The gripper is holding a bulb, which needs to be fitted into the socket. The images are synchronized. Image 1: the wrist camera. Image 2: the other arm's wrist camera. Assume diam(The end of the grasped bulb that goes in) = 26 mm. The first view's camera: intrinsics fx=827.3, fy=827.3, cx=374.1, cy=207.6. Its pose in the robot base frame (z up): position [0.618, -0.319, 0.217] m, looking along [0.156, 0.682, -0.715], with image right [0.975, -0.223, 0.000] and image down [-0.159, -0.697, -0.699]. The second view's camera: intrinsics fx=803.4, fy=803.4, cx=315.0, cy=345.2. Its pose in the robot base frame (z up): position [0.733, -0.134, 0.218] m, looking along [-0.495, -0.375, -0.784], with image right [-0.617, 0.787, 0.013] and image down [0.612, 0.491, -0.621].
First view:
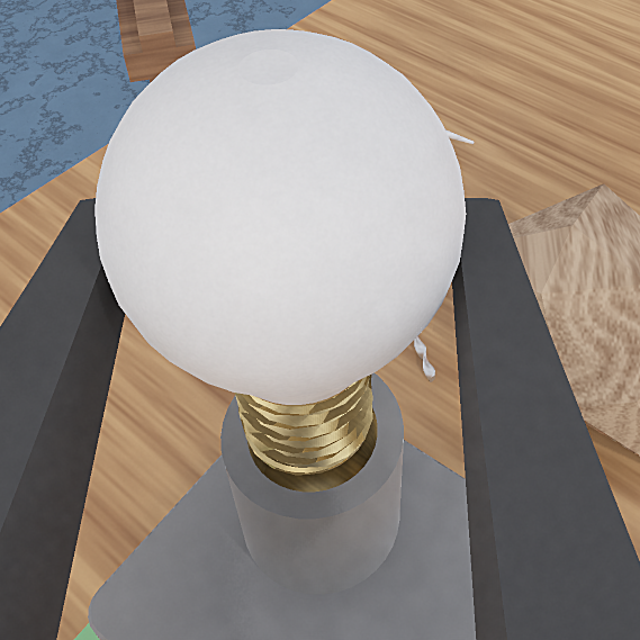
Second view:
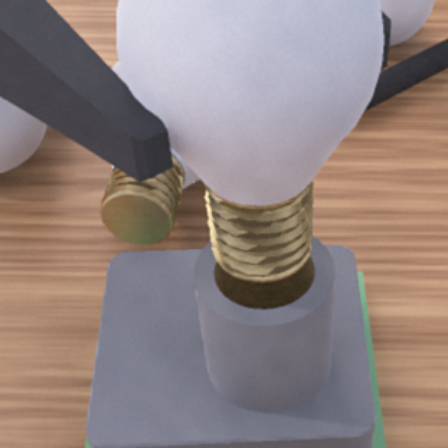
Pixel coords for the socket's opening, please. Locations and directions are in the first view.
[312, 429]

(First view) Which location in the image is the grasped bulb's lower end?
[307, 416]

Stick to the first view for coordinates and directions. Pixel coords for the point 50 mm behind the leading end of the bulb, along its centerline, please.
[288, 247]

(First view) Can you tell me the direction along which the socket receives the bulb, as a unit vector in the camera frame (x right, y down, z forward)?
[0.00, 0.70, 0.71]

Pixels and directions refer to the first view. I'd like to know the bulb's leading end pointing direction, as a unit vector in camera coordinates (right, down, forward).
[0.00, 0.70, 0.71]

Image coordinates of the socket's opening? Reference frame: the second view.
[264, 271]

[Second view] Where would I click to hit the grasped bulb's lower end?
[262, 248]

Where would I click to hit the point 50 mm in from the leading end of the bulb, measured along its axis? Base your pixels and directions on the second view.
[253, 76]

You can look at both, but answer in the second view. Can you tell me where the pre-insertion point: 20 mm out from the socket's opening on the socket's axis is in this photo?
[261, 214]

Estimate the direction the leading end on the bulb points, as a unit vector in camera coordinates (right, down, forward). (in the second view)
[-0.01, 0.62, 0.78]

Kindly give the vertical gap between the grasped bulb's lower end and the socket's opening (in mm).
7.2 mm

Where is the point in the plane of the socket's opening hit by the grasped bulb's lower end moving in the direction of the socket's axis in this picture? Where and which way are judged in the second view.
[263, 267]

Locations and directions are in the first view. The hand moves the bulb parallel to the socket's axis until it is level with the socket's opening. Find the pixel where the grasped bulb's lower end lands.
[309, 435]

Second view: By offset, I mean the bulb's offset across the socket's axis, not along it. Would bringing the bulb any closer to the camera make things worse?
No

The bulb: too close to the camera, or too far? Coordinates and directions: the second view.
Too far
